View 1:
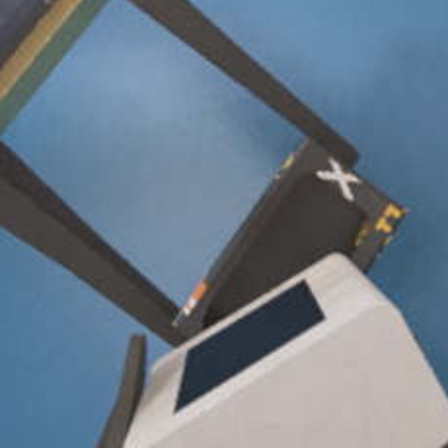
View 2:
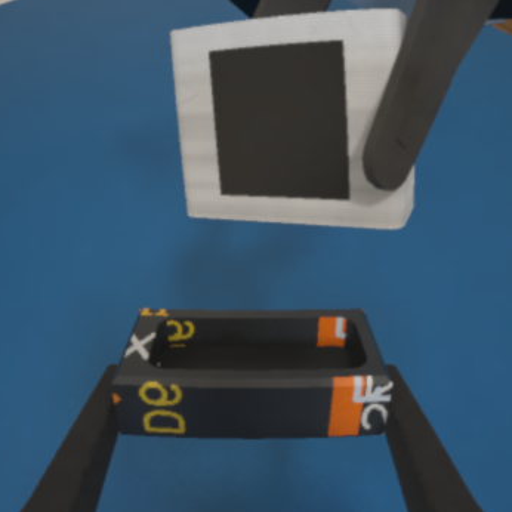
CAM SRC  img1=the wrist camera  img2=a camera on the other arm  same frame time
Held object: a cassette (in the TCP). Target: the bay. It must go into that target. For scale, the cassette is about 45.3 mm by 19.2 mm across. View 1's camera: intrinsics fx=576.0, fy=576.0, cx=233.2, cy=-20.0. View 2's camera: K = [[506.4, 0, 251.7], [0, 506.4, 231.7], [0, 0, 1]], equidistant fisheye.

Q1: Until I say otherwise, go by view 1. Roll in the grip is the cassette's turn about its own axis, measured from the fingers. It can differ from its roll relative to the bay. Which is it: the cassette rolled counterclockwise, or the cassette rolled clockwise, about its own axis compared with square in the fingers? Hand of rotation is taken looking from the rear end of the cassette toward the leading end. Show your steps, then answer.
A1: Across its leading end, its midline runs from (168, 416) to (366, 293)
Square in the fingers, that would run from (156, 353) to (383, 353)
So it's rolled about 29° counterclockwise
Answer: counterclockwise
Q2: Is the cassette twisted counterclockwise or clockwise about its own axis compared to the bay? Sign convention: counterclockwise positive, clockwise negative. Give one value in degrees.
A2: -25
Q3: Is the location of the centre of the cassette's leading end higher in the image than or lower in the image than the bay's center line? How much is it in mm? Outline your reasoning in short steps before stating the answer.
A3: Leading end at (269, 353), bay at (286, 271)
Gap along the axis ≈ 31.0 mm
Pushed straight in, it lands at (272, 306)
Its miss has a component of 35.4 px down in the image
Scale that way ≈ 4.35 px/mm
Offset = 35.4 / 4.35 = 8.1 mm
Answer: lower, 8.1 mm
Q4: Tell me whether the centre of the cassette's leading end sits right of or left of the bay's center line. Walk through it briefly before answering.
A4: Leading end at (269, 353), bay at (286, 271)
Gap along the axis ≈ 31.0 mm
Pushed straight in, it lands at (272, 306)
Its miss has a component of 14.9 px left
Scale that way ≈ 3.96 px/mm
Offset = 14.9 / 3.96 = 3.8 mm
Answer: left
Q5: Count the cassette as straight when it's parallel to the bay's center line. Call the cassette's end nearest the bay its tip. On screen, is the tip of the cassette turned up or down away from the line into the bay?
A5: down
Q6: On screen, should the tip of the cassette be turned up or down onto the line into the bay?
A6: up
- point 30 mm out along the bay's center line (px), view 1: (287, 307)
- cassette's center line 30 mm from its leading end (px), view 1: (281, 422)
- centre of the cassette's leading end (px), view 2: (300, 209)
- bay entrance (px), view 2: (257, 342)
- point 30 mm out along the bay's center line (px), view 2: (258, 217)
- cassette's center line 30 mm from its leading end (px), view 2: (291, 63)
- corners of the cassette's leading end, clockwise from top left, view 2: (182, 217), (224, 194), (415, 203), (402, 230)
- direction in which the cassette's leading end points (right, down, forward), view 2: [0.07, 0.95, 0.30]
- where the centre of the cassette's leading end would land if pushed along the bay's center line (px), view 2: (295, 337)
